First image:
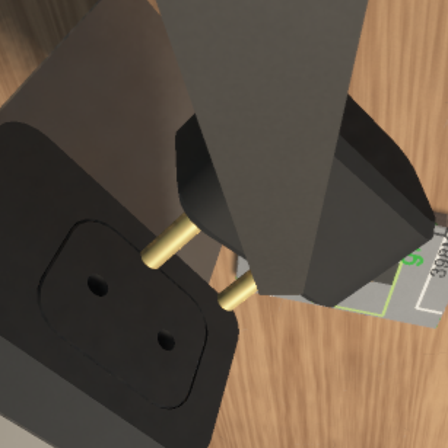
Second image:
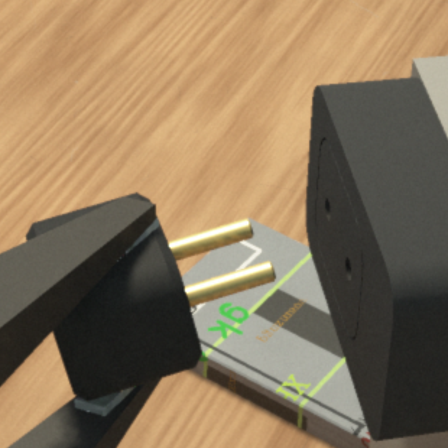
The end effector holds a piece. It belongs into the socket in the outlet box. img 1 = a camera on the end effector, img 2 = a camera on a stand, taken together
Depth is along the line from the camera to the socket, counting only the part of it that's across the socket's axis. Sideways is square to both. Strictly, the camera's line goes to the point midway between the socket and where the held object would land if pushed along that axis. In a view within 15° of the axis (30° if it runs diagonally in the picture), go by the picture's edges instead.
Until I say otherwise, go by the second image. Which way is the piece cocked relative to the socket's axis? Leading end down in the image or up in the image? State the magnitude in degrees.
11° up

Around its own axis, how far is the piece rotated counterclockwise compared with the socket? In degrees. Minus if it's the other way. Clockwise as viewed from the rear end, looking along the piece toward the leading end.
13

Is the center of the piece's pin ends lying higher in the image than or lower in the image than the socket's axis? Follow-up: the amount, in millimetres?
0.4 mm lower

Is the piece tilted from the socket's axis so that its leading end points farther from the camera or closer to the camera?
Closer

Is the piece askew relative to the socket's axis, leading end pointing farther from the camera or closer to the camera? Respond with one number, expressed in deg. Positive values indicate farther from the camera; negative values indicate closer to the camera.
-3
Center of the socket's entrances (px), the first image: (133, 313)
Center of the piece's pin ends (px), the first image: (187, 282)
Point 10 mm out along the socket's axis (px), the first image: (165, 296)
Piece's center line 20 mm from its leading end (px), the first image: (259, 223)
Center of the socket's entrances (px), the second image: (337, 238)
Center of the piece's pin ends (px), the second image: (262, 248)
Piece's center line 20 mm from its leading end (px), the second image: (169, 276)
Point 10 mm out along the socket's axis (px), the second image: (291, 243)
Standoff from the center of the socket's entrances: 16.1 mm
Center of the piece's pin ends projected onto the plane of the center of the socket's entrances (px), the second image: (337, 240)
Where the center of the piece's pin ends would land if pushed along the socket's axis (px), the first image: (135, 311)

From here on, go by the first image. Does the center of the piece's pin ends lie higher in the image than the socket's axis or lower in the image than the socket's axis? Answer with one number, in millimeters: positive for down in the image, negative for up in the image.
-0.1
